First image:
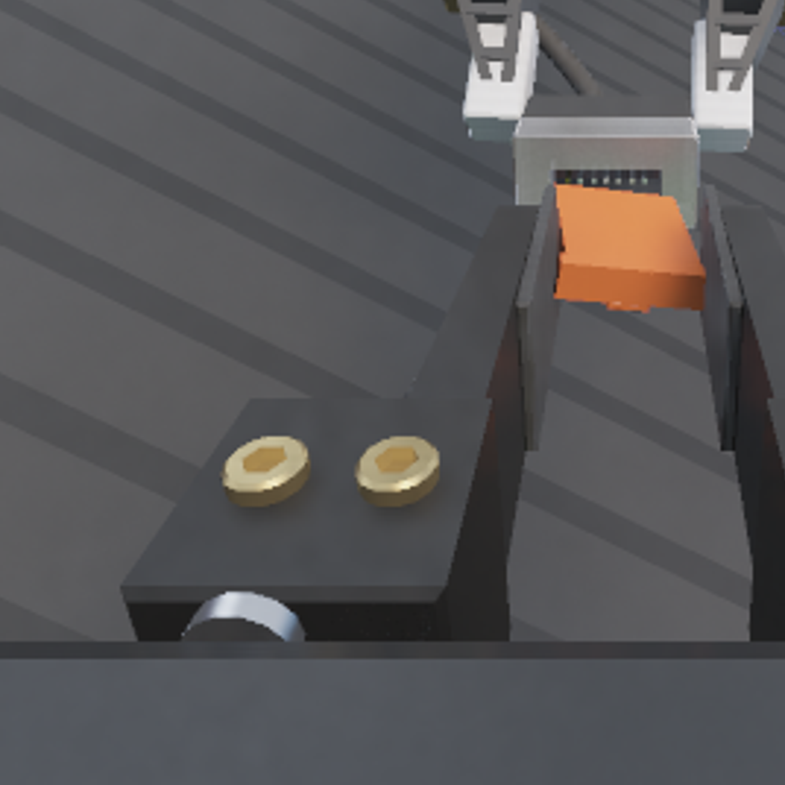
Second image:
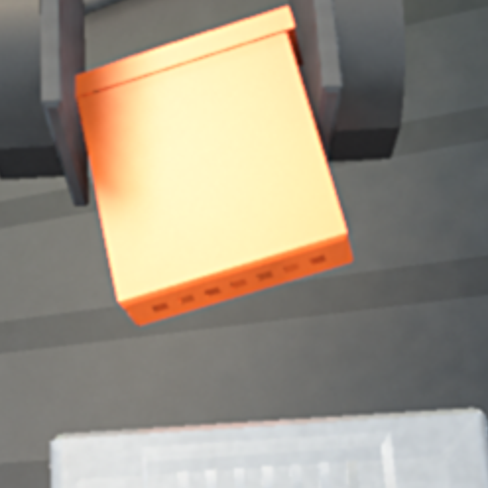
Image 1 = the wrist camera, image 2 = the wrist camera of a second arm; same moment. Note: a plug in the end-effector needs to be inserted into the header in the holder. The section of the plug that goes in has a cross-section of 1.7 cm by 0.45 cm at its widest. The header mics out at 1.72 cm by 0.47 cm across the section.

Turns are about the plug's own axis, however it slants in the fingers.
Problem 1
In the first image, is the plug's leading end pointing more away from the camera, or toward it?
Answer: away

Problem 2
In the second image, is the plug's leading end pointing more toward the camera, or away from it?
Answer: toward

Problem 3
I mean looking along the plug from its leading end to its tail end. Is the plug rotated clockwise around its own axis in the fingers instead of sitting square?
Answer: no

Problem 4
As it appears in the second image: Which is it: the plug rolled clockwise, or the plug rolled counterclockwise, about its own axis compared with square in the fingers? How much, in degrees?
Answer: counterclockwise, 12°

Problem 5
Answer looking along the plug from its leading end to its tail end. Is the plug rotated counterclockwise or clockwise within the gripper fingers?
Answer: counterclockwise

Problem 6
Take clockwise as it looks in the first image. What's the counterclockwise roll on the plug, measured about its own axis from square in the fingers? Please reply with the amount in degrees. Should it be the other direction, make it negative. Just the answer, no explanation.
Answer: -12
